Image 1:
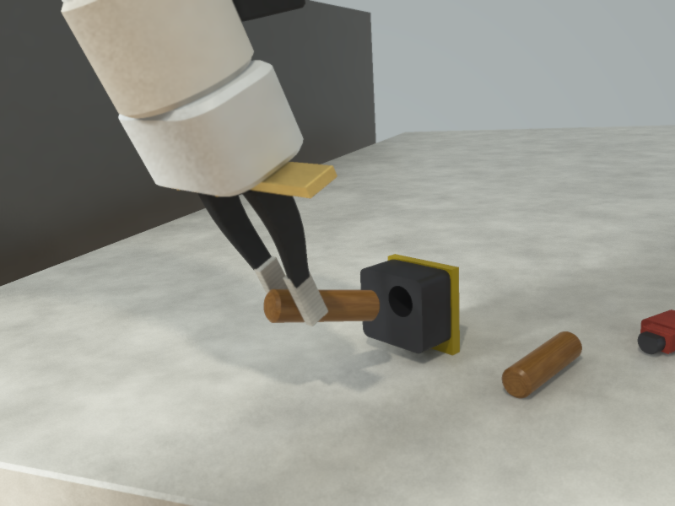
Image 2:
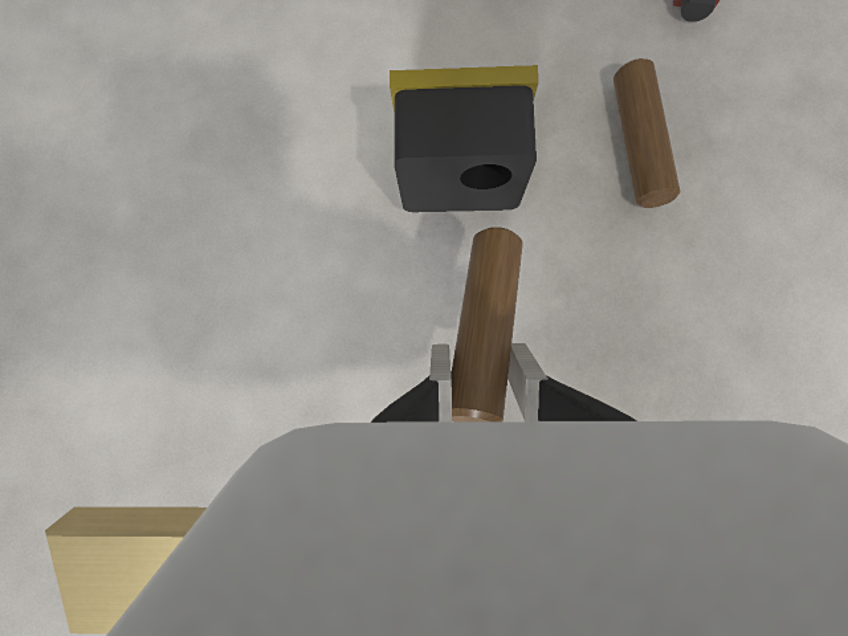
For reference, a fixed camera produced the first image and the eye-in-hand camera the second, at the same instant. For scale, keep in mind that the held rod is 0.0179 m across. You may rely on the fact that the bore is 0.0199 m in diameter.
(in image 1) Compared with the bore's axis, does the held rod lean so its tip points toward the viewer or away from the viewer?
Toward

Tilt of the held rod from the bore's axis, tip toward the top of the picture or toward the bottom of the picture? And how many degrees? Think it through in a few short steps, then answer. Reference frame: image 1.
Tip at (372, 305)
50 mm back along its center line: (297, 305)
If it were straight, that would be at (306, 330)
The difference has a component of 26.1 px toward the top of the picture
At about 1.87 px/mm, that's 26.1 / 1.87 = 14.0 mm
Its tail end leans asin(14.0 / 50) = 16° that way, so its tip points toward the bottom of the picture
=> Down, 16°

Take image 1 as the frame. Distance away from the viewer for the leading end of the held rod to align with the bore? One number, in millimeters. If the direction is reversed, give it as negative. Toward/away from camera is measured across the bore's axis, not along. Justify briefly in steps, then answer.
Image 1: tip at (372, 305), bore at (400, 301)
Image 2: tip at (498, 238), bore at (485, 177)
Let g be the gap along the axis, d the offset away from image 1's camera, and s the offset downward in image 1
s ≈ -3.7 mm
In image 1 it looks 15.9 mm out along the axis: 0.72 g + 0.69 d = 15.9
In image 2 it looks 3.7 mm across the axis (right is positive): -0.94 d + 0.35 s = 3.7
Solving: g = 27.2 mm, d = -5.3 mm
=> 5.3
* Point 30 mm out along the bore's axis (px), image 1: (365, 314)
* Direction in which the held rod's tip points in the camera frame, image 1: [0.83, 0.04, 0.55]
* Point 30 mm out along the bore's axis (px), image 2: (488, 251)
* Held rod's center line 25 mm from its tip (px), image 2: (489, 300)
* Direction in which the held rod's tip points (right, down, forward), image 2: [0.18, -0.90, 0.39]
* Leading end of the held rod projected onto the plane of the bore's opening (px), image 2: (495, 169)
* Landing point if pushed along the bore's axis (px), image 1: (403, 293)
